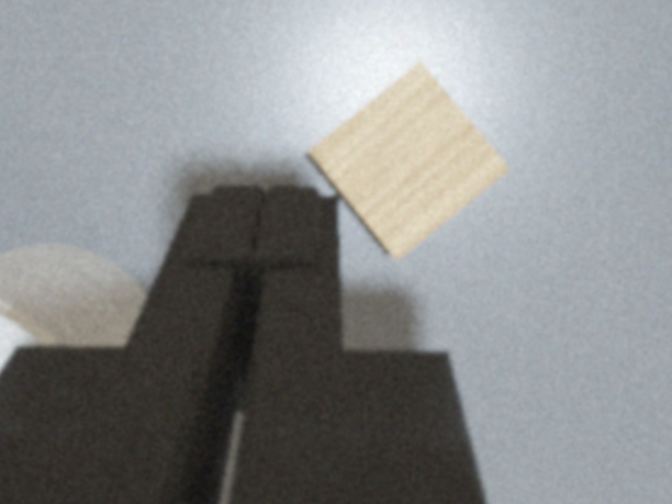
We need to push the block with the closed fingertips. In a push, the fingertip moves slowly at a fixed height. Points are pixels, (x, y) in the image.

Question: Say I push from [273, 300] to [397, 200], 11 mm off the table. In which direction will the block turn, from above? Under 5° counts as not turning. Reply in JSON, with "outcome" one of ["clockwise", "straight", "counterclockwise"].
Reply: {"outcome": "counterclockwise"}
